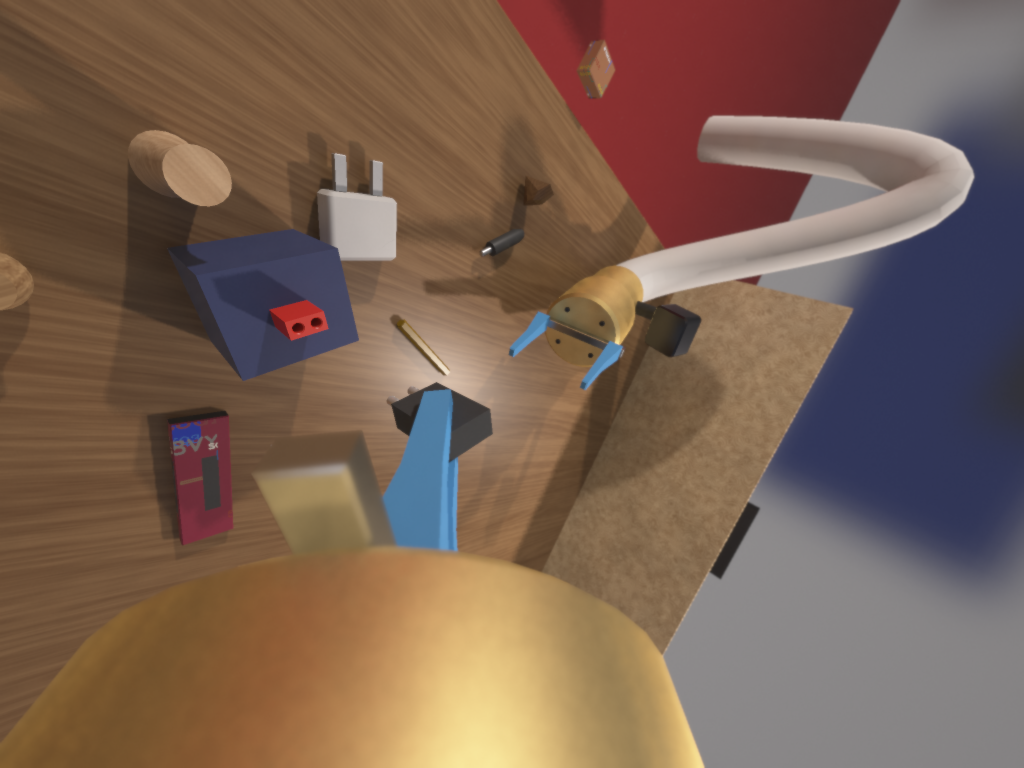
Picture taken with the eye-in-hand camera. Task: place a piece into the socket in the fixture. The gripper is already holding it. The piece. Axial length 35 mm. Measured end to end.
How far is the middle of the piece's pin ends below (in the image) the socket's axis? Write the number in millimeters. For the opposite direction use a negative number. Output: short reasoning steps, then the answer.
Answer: Tip at (401, 395), socket at (307, 325)
Gap along the axis ≈ 74.4 mm
Pushed straight in, it lands at (309, 326)
Its miss has a component of 0.8 px down in the image
Scale that way ≈ 2.15 px/mm
Offset = 0.8 / 2.15 = 0.4 mm
Answer: 0.4
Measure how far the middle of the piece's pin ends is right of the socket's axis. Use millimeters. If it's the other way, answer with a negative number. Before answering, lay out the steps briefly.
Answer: Tip at (401, 395), socket at (307, 325)
Gap along the axis ≈ 74.4 mm
Pushed straight in, it lands at (309, 326)
Its miss has a component of 1.4 px right
Scale that way ≈ 2.37 px/mm
Offset = 1.4 / 2.37 = 0.6 mm
Answer: 0.6
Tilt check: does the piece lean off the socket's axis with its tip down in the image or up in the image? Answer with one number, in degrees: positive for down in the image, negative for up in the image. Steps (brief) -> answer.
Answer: Tip at (401, 395)
30 mm back along its center line: (458, 428)
If it were straight, that would be at (458, 437)
The difference has a component of 8.2 px up in the image
At about 2.61 px/mm, that's 8.2 / 2.61 = 3.1 mm
Its rear end leans asin(3.1 / 30) = 6° that way, so its tip points down in the image
Answer: 6
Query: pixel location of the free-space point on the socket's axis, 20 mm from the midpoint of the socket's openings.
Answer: (327, 340)
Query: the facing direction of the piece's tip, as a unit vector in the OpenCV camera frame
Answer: [-0.72, -0.30, 0.62]
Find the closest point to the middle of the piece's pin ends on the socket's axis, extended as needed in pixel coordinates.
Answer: (399, 395)
